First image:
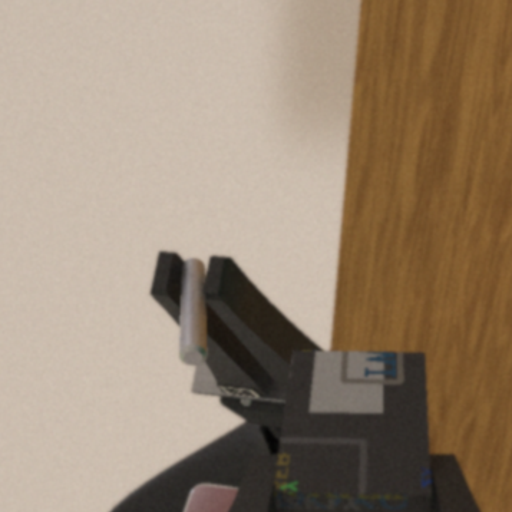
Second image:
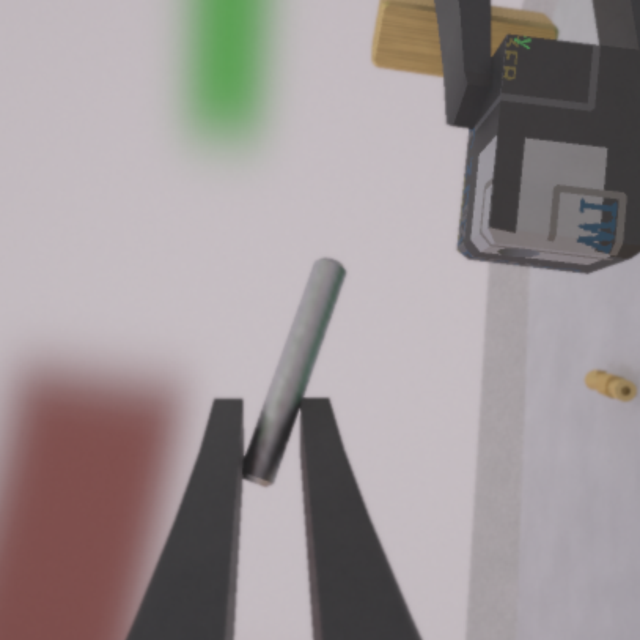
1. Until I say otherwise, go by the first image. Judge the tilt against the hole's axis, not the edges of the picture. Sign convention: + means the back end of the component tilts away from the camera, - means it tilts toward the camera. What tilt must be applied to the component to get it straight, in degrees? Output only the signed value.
-11

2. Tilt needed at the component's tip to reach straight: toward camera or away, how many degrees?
Away, 11°

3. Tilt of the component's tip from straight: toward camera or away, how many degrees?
Toward, 11°

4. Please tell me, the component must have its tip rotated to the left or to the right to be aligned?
To the left.

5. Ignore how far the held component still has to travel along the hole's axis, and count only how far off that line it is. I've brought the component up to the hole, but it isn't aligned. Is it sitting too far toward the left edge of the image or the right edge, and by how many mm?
The left edge, 34 mm
